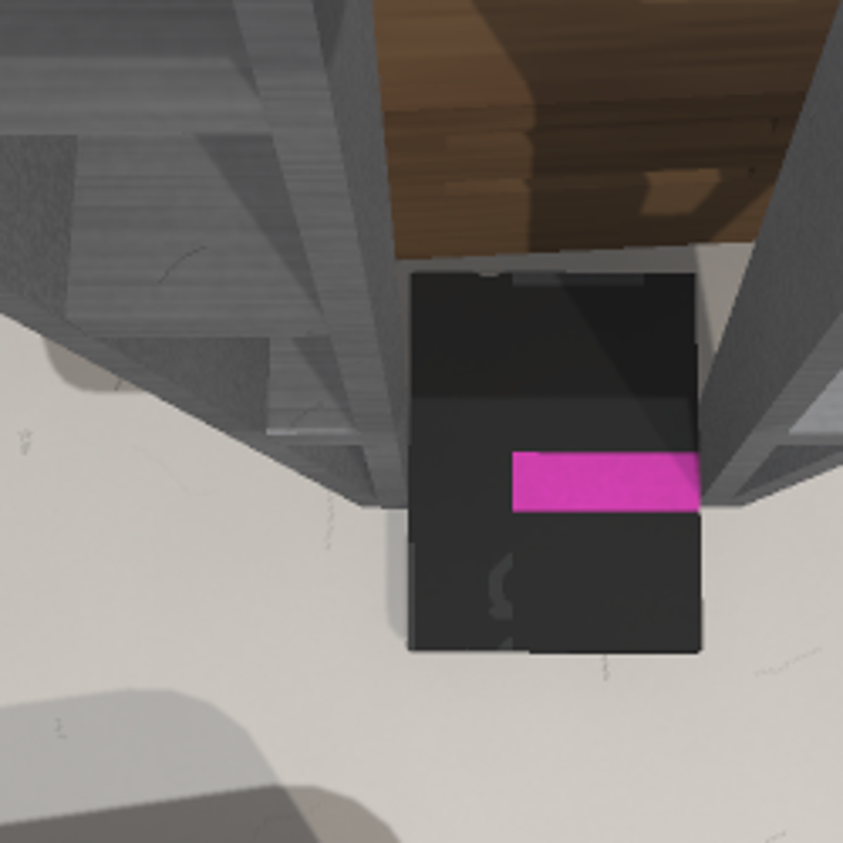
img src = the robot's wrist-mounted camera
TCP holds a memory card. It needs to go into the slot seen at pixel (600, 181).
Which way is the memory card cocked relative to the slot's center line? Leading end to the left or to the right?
Right
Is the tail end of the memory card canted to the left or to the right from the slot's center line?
Left
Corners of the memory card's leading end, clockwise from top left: [410, 271], [695, 271], [692, 279], [411, 279]
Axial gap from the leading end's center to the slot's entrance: 3 mm
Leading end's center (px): [552, 275]
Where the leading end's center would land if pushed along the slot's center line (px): [549, 237]
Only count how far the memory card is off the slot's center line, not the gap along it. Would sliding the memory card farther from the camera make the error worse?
Yes
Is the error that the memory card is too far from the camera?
Yes
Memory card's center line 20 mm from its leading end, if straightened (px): [570, 504]
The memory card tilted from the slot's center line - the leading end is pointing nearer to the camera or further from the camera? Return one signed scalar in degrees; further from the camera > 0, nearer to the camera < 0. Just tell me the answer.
-3
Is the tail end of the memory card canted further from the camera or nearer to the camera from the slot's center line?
Further
